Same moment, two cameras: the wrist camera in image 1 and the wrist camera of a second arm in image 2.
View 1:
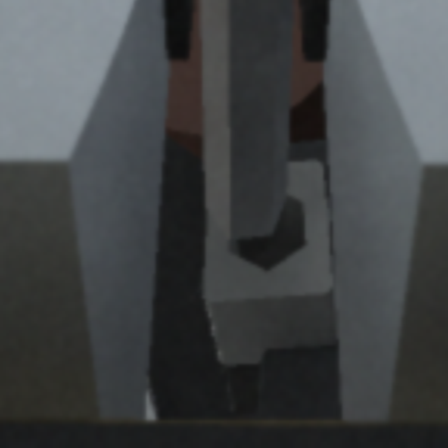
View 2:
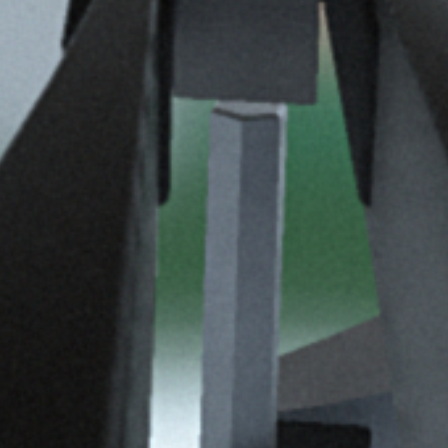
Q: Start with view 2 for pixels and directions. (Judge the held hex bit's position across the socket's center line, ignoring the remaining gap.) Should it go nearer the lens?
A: Yes

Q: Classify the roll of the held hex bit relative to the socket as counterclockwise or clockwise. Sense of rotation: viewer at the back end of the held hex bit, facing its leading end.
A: Clockwise

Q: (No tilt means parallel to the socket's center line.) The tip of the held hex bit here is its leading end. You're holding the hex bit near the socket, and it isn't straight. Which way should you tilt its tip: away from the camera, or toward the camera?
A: toward

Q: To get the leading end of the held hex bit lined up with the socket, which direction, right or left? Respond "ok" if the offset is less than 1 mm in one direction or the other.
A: ok
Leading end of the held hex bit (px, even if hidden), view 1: [246, 205]
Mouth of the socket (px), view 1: [266, 226]
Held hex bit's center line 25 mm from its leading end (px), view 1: [247, 45]
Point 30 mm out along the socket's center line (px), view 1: [231, 40]
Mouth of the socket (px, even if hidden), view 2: [247, 74]
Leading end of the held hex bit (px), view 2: [249, 104]
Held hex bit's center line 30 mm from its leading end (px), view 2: [240, 361]
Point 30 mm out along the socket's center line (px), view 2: [240, 316]
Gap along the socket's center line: 4.4 mm
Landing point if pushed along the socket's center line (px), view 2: [250, 68]
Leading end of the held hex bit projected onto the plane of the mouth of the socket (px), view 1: [251, 229]
